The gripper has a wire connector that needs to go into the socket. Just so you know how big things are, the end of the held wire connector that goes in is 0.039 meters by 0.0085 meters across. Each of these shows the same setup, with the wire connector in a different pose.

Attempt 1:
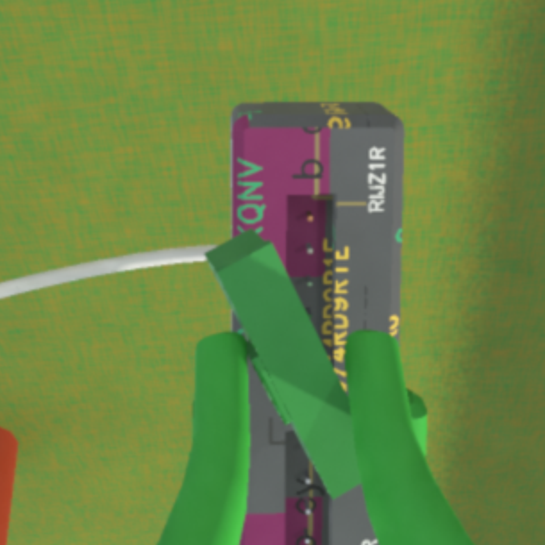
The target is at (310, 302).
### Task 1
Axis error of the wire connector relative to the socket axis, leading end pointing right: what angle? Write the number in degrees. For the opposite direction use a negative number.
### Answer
-11
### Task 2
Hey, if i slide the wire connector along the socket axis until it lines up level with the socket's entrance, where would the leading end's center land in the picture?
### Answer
(273, 310)
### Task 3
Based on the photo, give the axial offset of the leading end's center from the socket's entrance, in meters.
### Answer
0.0172 m

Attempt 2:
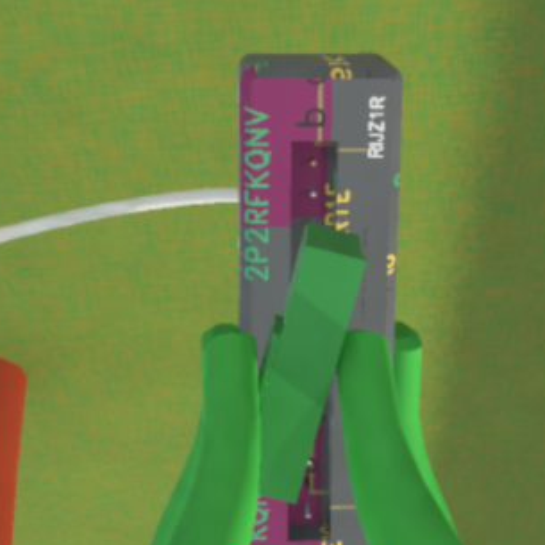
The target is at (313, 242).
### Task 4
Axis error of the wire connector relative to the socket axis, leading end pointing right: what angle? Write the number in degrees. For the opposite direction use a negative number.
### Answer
+5
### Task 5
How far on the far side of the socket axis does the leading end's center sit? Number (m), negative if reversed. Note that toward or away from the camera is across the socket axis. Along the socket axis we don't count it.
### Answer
+0.0051
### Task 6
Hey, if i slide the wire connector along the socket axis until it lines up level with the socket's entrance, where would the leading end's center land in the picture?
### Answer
(289, 274)
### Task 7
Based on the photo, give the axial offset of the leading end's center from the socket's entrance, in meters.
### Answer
0.0309 m

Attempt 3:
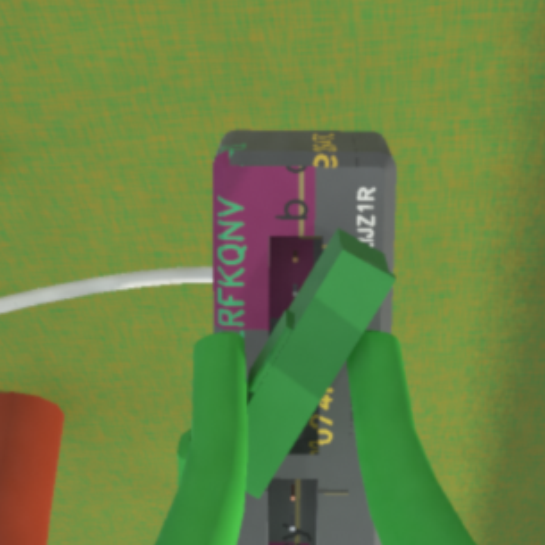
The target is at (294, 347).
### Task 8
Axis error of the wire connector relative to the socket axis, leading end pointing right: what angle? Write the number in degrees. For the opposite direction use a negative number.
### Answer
0
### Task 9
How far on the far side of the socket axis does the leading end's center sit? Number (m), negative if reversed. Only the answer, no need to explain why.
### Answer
-0.0041
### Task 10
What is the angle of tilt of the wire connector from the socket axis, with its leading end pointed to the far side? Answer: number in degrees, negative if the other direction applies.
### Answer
0
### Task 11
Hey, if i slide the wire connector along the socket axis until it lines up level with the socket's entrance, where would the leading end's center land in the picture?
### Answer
(299, 325)
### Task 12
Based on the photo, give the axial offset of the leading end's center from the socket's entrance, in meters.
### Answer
0.0067 m

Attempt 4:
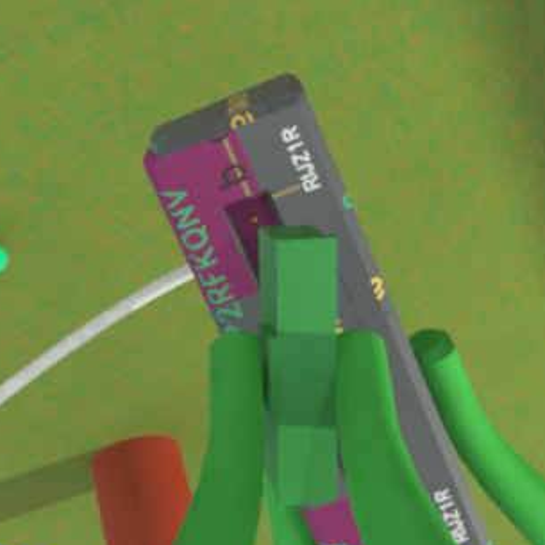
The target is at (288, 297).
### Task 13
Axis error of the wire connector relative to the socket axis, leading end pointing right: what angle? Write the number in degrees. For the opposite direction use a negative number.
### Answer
-11
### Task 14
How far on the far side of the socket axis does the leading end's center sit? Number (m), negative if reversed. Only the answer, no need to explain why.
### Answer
+0.0023
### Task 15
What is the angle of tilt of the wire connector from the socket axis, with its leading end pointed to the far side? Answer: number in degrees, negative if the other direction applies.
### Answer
+5
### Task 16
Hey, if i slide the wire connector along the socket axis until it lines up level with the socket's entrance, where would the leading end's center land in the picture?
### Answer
(281, 311)
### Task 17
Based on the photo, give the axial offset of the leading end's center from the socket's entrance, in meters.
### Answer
0.0142 m

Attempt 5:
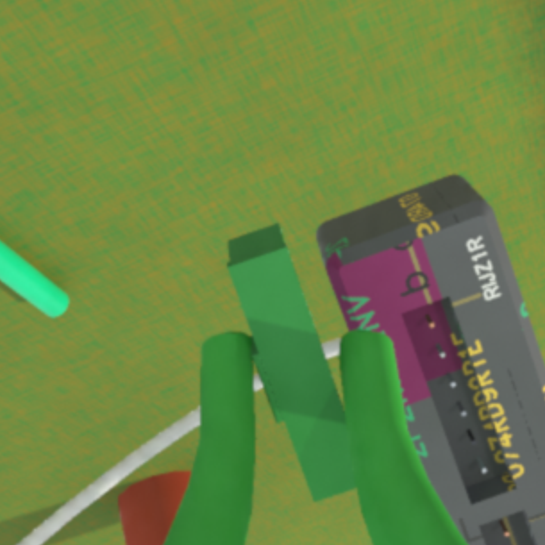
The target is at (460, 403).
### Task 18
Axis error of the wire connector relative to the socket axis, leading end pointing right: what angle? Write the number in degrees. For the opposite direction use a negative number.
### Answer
-1
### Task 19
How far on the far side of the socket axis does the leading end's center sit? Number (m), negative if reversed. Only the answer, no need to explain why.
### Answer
-0.0258
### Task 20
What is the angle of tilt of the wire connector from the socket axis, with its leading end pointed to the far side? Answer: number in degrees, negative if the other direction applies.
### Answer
-1
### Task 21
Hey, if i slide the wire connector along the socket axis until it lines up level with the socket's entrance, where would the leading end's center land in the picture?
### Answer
(287, 316)
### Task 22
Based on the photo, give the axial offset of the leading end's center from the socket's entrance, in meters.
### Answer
0.0095 m
